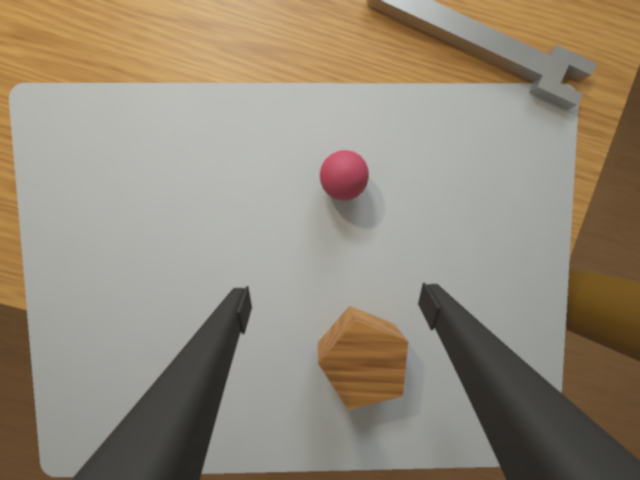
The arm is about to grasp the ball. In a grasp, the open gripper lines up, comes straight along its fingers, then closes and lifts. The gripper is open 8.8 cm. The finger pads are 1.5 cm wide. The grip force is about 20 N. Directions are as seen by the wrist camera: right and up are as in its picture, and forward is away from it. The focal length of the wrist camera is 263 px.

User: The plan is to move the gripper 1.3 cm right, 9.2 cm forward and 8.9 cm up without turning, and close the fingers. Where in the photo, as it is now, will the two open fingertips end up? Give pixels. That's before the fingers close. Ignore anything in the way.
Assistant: (293, 170) and (394, 169)

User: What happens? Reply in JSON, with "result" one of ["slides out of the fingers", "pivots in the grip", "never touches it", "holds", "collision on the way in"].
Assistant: {"result": "holds"}
